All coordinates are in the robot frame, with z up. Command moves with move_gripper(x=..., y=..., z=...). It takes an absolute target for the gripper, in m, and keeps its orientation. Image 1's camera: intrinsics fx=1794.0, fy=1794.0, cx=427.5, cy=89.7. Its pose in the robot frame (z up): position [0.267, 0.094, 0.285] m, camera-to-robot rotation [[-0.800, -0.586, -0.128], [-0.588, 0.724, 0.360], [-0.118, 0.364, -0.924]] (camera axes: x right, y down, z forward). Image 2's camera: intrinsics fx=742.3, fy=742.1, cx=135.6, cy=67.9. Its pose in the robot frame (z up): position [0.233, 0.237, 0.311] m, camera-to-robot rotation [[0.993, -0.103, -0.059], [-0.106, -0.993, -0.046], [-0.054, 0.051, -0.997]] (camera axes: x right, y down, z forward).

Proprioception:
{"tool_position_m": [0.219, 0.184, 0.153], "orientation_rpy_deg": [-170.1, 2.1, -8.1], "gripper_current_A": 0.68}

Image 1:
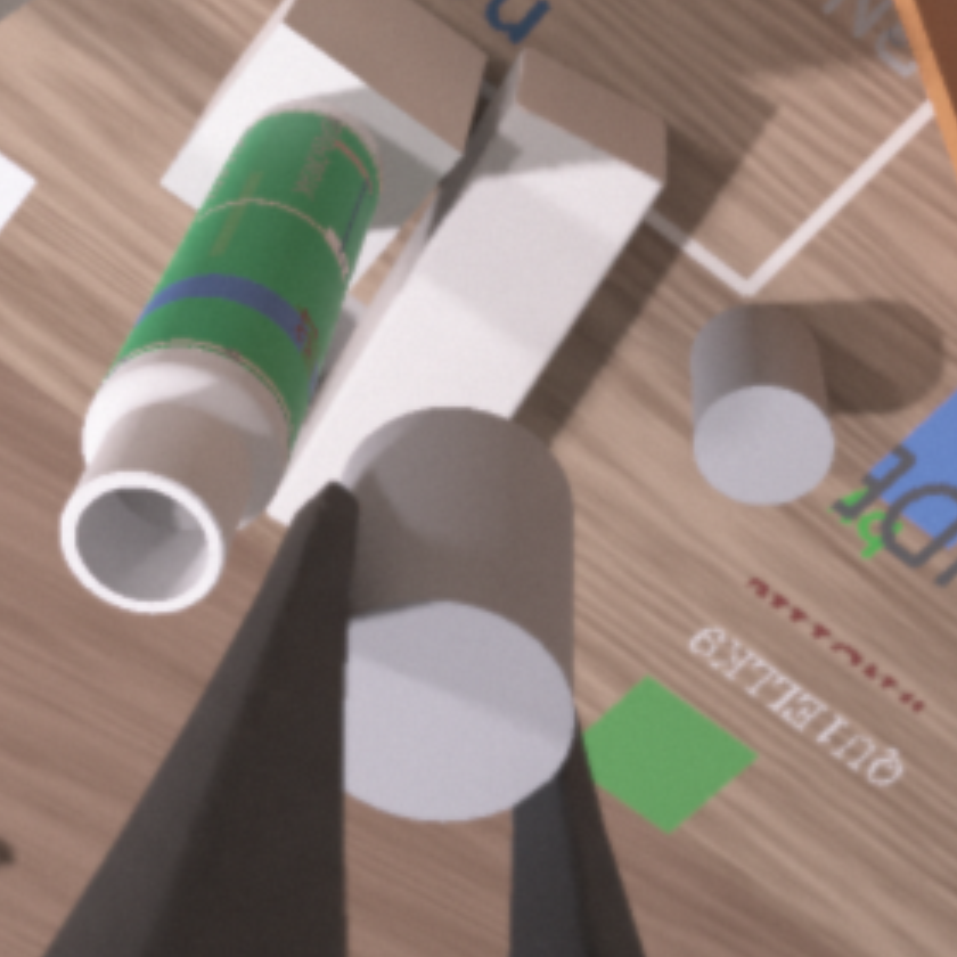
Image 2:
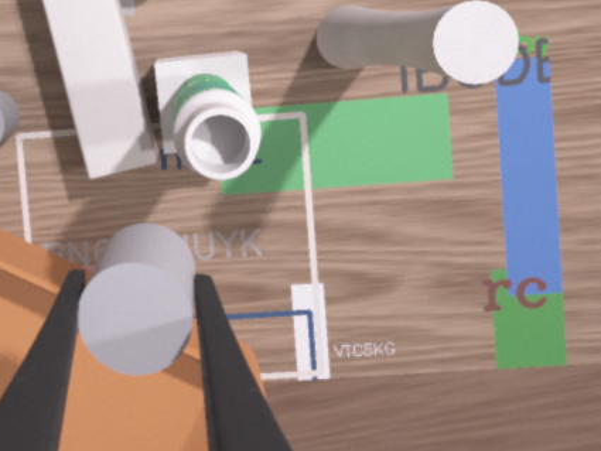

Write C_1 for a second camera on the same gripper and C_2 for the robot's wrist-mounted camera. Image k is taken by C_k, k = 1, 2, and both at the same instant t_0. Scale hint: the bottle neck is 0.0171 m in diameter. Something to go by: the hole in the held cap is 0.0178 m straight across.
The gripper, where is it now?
[0.219, 0.184, 0.153]
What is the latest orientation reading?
[-170.1, 2.1, -8.1]
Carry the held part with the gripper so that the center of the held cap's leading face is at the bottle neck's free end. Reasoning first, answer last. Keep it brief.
Now at [0.219, 0.184, 0.153]
Move by [0.020, 0.027, -0.004]
x: 0.219 + 0.020 = 0.239
y: 0.184 + 0.027 = 0.211
z: 0.153 - 0.004 = 0.149
So: move_gripper(x=0.239, y=0.211, z=0.149)
